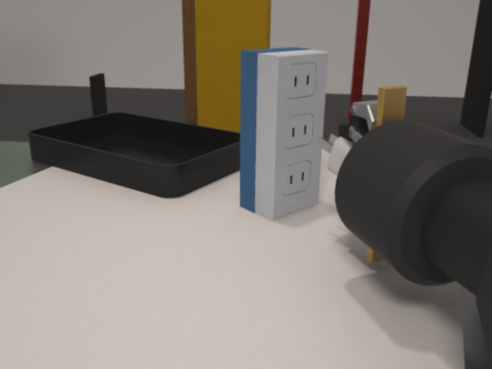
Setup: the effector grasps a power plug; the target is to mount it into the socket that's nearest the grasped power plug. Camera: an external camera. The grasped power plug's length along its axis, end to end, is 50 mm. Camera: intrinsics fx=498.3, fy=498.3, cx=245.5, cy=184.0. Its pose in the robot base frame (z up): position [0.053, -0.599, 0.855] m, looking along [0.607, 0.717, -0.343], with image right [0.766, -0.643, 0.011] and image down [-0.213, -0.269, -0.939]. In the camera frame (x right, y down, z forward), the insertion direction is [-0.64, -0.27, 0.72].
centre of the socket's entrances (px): (299, 131)
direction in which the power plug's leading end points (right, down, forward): [-0.62, -0.51, 0.60]
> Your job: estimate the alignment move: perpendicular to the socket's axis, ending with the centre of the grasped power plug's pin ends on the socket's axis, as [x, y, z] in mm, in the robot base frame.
[3.4, 0.0, -0.2]
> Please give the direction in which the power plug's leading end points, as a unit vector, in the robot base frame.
[-0.01, 0.96, 0.26]
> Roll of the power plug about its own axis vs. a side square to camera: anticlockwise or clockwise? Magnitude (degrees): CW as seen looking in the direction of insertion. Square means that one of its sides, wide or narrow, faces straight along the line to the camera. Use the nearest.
31° anticlockwise
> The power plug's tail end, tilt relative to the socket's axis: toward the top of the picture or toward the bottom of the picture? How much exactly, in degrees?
14° down
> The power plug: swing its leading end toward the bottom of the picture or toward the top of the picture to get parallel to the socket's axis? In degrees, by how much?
14° down
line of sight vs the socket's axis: 48°
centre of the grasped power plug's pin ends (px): (324, 139)
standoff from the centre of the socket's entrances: 28 mm
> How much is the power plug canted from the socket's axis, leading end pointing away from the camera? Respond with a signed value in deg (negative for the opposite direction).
-5
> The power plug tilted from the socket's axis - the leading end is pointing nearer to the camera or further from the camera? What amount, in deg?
5° nearer
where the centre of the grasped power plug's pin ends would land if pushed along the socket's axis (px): (296, 131)
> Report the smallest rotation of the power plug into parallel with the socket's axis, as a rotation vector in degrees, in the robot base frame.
[-15, 0, 0]
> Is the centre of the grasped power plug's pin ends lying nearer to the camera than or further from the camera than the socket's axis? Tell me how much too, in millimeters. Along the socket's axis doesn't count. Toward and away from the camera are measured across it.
3 mm nearer
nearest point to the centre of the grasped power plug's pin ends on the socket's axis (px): (327, 138)
